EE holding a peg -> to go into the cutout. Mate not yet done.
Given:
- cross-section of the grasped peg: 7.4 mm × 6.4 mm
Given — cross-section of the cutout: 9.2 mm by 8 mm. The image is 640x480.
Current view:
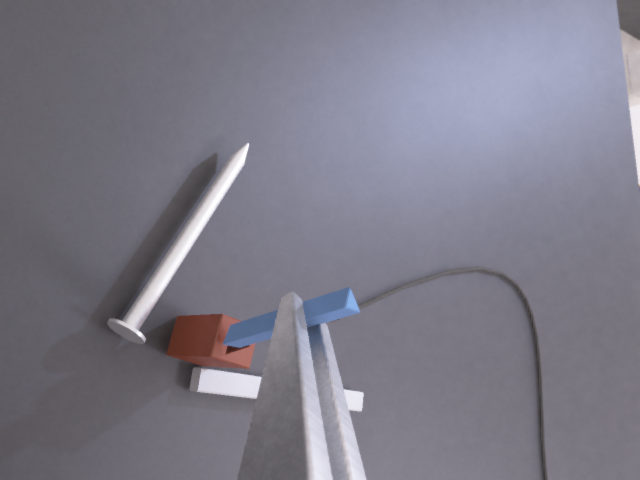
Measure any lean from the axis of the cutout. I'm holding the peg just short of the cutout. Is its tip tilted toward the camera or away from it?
Toward the camera.

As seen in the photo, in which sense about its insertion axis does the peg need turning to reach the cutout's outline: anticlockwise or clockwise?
anticlockwise

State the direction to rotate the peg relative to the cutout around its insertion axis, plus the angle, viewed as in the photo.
counterclockwise, 20.8°

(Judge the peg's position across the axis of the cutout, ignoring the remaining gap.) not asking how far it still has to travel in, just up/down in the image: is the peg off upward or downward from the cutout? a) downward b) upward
b

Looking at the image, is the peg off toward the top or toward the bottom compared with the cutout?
It's off toward the top of the image.

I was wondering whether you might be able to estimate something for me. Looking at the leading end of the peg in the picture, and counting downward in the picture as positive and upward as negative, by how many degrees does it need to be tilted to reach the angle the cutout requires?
-12.8°

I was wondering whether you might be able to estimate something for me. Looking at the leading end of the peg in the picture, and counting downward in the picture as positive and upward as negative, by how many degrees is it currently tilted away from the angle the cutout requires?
+12.8°

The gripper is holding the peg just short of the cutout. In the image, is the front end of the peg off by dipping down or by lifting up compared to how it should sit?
down

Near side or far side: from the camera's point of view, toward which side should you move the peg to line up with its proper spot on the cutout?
Far side

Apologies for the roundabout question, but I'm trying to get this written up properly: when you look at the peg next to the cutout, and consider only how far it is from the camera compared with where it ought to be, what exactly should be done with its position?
Move it farther from the camera

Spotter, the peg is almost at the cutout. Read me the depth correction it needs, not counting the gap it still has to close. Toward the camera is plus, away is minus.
-4.0 mm
